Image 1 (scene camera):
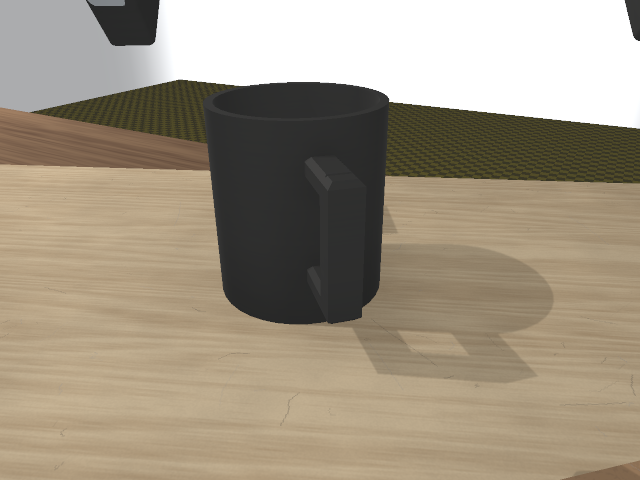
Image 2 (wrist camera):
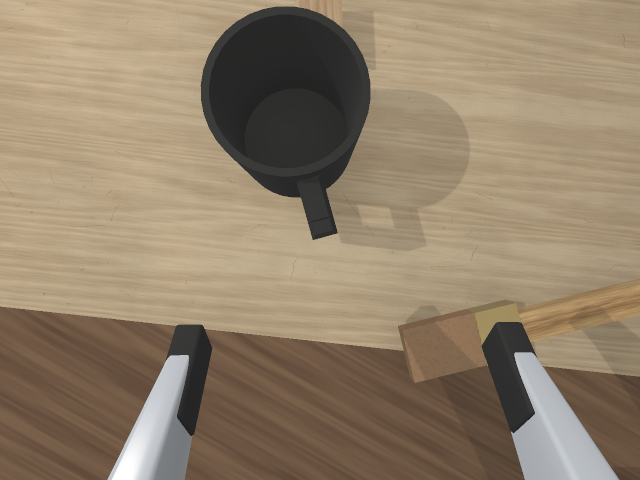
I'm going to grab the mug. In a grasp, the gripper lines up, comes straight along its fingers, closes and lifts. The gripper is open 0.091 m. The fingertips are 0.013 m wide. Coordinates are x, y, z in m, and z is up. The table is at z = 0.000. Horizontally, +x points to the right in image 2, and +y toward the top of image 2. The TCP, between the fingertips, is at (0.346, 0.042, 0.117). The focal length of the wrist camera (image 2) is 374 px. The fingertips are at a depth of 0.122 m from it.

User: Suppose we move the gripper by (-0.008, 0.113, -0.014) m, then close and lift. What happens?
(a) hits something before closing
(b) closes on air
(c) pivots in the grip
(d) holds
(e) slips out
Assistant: b

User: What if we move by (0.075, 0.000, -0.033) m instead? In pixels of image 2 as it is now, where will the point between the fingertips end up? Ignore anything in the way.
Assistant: (521, 315)
